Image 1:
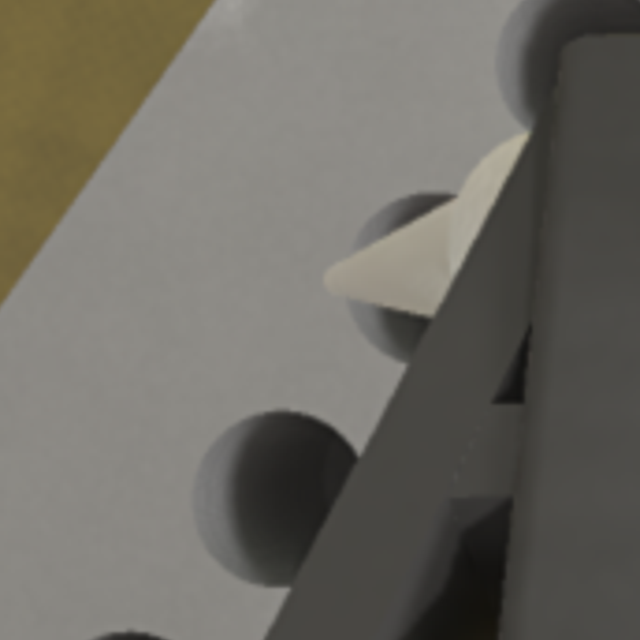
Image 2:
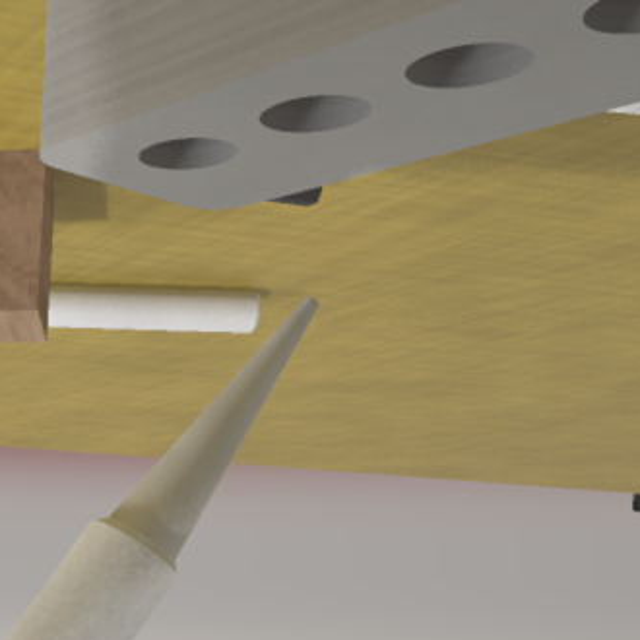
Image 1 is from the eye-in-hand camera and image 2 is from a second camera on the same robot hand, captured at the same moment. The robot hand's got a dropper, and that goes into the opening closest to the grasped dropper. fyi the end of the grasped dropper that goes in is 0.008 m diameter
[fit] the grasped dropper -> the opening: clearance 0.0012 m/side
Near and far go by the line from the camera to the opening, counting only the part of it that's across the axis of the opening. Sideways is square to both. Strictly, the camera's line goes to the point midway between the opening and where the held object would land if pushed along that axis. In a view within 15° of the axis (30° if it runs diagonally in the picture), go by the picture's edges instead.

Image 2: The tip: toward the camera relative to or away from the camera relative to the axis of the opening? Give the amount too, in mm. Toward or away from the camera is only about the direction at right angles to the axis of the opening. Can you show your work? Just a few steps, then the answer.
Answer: Image 2: tip at x=312, y=301, opening at x=314, y=114
Image 1: tip at x=339, y=280, opening at x=432, y=279
Let g be the gap along the axis, d the offset away from image 2's camera, and s the offset to the right in image 2
s ≈ 0.9 mm
In image 2 it looks 17.4 mm out along the axis: 0.95 g + 0.32 d = 17.4
In image 1 it looks 0.7 mm across the axis (down is positive): -0.88 d + 0.47 s = 0.7
Solving: g = 18.4 mm, d = -0.3 mm
So: Toward, 0.3 mm
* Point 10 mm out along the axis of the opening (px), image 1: x=392, y=274
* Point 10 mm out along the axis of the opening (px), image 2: x=308, y=216
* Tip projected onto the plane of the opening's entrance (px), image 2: x=324, y=112
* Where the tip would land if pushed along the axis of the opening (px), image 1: x=419, y=289
